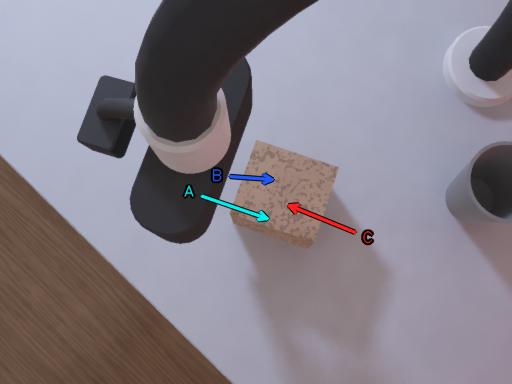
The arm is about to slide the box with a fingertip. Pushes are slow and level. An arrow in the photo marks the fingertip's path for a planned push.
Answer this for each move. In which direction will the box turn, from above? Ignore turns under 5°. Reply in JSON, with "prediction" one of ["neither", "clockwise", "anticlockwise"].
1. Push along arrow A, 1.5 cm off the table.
{"prediction": "anticlockwise"}
